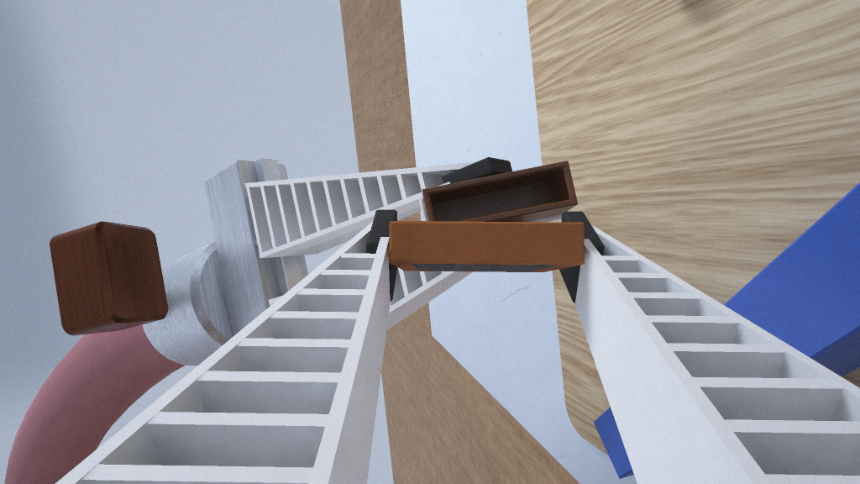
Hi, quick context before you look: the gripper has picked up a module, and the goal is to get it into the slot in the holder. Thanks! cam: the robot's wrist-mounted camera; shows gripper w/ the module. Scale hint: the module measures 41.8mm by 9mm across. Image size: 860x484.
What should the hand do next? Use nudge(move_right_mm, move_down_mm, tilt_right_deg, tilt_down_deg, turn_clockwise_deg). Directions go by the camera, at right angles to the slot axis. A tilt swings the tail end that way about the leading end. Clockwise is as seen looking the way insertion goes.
nudge(8.6, -19.2, 1, 0, -12)
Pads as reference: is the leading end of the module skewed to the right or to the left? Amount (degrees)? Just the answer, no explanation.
1° right
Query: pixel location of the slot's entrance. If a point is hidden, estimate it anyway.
(499, 196)
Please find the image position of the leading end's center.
(473, 256)
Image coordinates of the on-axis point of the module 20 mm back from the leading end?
(477, 252)
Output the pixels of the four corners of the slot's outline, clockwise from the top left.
(429, 194), (563, 167), (570, 198), (436, 225)
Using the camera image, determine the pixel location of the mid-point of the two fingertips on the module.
(478, 237)
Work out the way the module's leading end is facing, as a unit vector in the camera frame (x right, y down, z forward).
[0.03, 0.09, 1.00]
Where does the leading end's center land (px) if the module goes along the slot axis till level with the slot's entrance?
(472, 257)
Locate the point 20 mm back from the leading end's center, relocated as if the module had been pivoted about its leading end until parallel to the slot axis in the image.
(479, 251)
